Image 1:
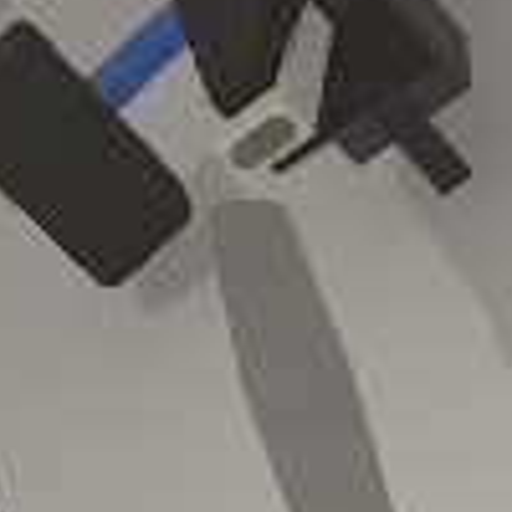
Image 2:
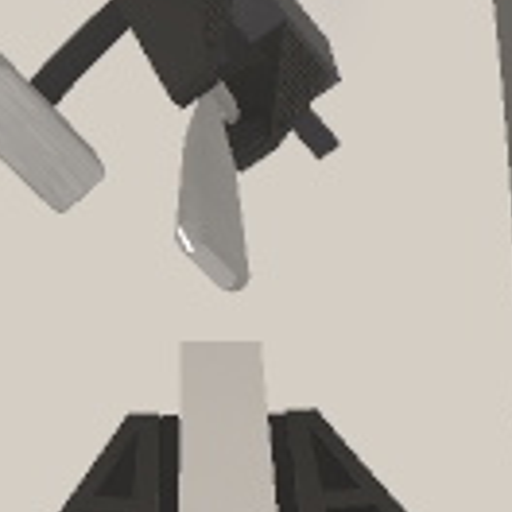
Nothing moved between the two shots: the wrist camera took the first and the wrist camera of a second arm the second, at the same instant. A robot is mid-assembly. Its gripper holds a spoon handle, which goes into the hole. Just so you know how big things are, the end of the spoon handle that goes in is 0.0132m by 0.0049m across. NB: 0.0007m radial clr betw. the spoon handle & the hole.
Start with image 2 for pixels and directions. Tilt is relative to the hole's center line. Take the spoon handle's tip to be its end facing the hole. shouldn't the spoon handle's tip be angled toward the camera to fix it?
no

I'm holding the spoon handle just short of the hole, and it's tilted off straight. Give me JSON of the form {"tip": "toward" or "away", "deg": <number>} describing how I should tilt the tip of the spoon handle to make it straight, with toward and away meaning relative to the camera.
{"tip": "away", "deg": 17}

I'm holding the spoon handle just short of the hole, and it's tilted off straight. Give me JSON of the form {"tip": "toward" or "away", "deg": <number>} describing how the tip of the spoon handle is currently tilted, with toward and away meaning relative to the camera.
{"tip": "toward", "deg": 17}
